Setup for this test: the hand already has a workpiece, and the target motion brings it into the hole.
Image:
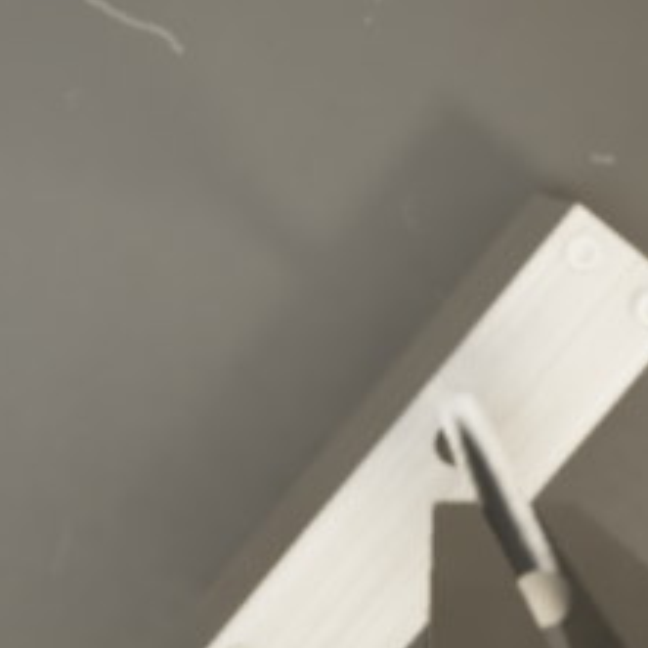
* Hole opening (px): (458, 445)
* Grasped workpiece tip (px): (460, 412)
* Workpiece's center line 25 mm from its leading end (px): (482, 461)
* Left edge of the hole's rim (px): (434, 445)
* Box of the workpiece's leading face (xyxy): [440, 392, 481, 432]
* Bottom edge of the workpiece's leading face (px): (460, 432)
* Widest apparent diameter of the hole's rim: 48 px
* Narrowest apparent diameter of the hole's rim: 46 px
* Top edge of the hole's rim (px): (458, 421)
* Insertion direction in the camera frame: [0.01, -0.15, 0.99]
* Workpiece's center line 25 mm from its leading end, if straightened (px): (486, 448)
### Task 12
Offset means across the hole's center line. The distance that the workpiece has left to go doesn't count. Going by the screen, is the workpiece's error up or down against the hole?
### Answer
The error is up on the screen.
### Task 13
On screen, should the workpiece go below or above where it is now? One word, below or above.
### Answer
below
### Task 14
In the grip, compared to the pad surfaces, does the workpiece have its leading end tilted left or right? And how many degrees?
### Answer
Right, 2 deg
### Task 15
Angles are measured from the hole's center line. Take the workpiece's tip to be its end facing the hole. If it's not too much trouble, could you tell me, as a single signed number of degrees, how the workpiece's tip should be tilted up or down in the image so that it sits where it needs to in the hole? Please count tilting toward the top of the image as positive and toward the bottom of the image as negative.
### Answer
-5°
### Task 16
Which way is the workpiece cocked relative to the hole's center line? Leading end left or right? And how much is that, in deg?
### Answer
Right, 1 deg
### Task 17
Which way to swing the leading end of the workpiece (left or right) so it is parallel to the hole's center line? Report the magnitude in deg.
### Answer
Left, 1 deg
